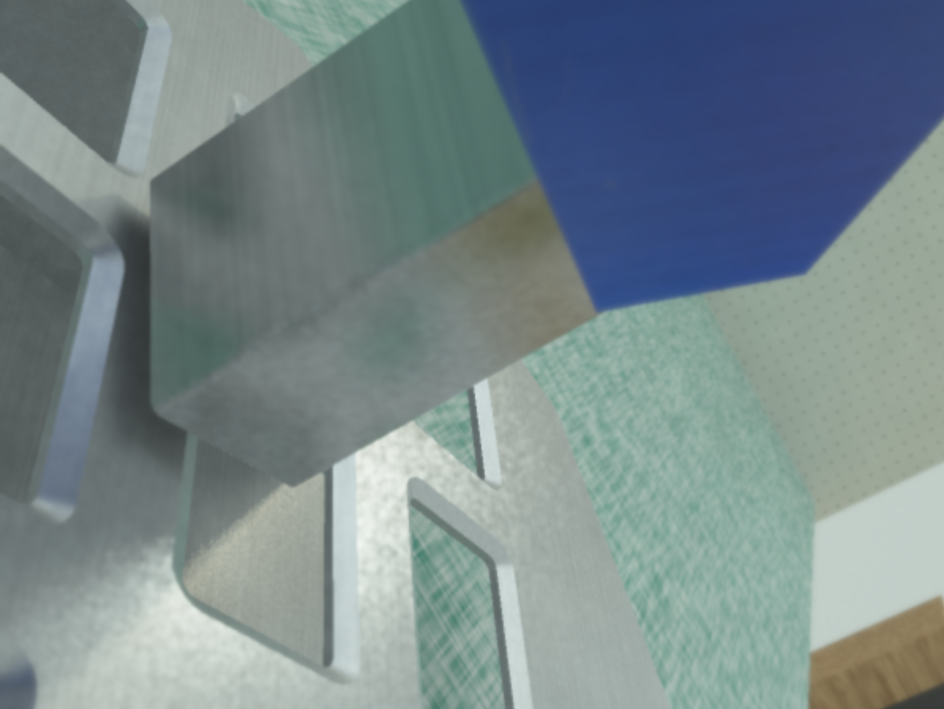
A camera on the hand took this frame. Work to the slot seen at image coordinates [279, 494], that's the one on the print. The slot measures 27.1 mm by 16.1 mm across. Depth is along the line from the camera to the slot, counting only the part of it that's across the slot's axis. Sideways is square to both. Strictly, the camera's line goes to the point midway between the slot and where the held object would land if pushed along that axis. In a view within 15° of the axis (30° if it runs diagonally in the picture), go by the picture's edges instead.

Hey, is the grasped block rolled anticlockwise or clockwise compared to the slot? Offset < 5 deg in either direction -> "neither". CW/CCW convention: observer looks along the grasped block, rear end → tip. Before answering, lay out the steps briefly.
Across its tip, its midline runs from (148, 284) to (285, 373)
Matched to the slot, that would run from (148, 275) to (285, 382)
So it's rolled about 8° anticlockwise
So: Anticlockwise
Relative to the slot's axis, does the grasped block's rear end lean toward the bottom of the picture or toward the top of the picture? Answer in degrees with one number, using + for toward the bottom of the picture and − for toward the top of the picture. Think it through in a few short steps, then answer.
Tip at (221, 332)
20 mm back along its center line: (409, 213)
If it were straight, that would be at (409, 213)
The difference has a component of 0.0 px toward the bottom of the picture
At about 13.0 px/mm, that's 0.0 / 13.0 = 0.0 mm
Its rear end leans asin(0.0 / 20) = 0° that way
So: 0
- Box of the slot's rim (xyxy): [192, 333, 344, 666]
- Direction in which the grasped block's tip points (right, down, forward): [-0.86, 0.45, 0.26]
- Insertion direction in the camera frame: [-0.86, 0.45, 0.26]
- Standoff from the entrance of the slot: 2.0 mm
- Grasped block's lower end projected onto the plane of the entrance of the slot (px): (203, 343)
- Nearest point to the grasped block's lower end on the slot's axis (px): (297, 484)
